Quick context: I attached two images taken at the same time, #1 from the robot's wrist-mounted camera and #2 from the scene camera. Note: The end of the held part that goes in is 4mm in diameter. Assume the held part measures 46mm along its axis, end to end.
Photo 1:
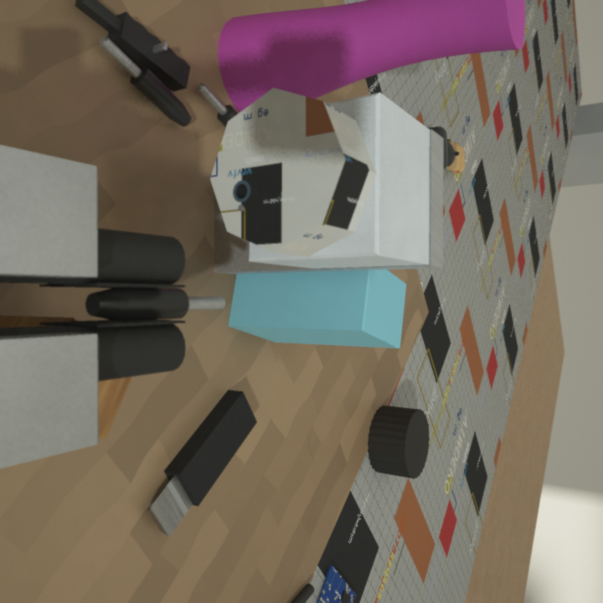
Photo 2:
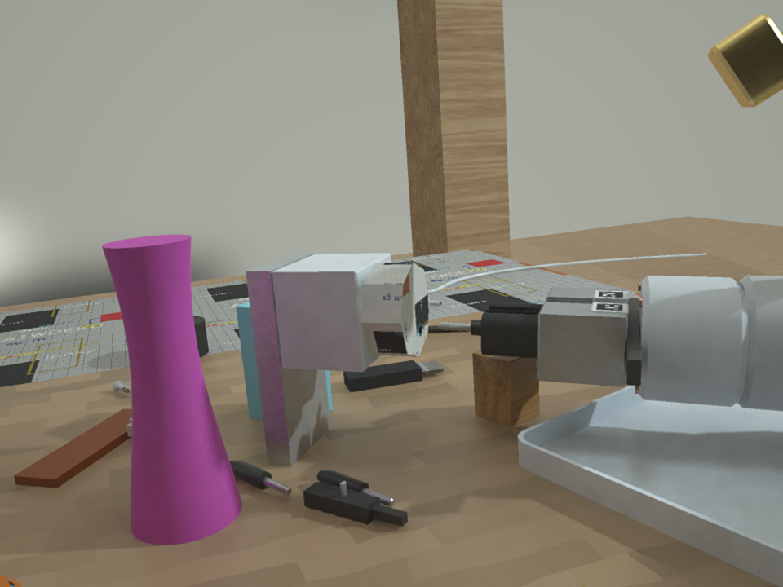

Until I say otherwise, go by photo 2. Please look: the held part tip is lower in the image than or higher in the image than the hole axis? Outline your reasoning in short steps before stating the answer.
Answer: Leading end at [439, 325], hole at [420, 329]
Gap along the axis ≈ 0.2 mm
Pushed straight in, it lands at [439, 325]
Its miss has a component of 4.7 px toward the top of the picture
Scale that way ≈ 1.92 px/mm
Offset = 4.7 / 1.92 = 2.4 mm
So: Higher
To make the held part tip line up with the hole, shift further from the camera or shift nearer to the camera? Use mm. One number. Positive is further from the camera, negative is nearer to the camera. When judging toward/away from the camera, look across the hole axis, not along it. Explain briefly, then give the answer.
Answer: Photo 2: leading end at [439, 325], hole at [420, 329]
Photo 1: leading end at [221, 303], hole at [241, 191]
Let g be the gap along the axis, d the offset away from photo 2's camera, and s the offset downward in photo 2
s ≈ -2.4 mm
In photo 2 it looks 10.3 mm out along the axis: 0.96 g + 0.29 d = 10.3
In photo 1 it looks 34.1 mm across the axis (down is positive): 1.0 d + 0.02 s = 34.1
Solving: g = 0.4 mm, d = 34.1 mm
So: -34.1
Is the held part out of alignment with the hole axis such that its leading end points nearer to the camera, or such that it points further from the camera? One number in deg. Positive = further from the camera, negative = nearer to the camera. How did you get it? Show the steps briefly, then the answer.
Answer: If it were straight, the held part would be seen about 74° from end-on
It's seen about 76° from end-on
Its tail end leans 76 - 74 = 2° further from the camera, so its leading end points nearer to the camera
So: -2
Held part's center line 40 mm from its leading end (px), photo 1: [112, 304]
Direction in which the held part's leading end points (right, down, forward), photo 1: [0.56, -0.01, 0.83]
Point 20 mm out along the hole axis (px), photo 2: [459, 330]
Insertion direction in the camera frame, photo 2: [-0.94, -0.01, 0.34]
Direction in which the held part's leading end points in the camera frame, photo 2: [-0.95, -0.04, 0.32]
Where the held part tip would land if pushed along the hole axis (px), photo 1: [222, 303]
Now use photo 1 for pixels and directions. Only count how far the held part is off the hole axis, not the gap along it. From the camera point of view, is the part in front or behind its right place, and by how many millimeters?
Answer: Behind, 2.1 mm
